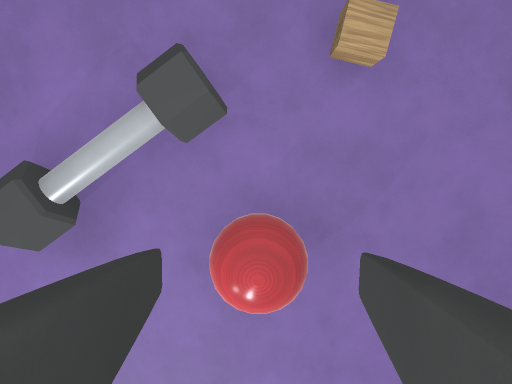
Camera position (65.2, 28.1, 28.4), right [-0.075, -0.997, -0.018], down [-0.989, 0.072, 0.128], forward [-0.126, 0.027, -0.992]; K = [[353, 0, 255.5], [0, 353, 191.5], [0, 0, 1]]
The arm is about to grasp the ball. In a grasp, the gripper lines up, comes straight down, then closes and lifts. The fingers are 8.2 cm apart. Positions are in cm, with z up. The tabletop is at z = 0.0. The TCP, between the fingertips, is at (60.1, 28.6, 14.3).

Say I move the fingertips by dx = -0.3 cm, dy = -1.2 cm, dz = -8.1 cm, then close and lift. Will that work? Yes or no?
No

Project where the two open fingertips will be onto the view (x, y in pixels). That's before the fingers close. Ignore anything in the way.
(215, 229) and (343, 231)
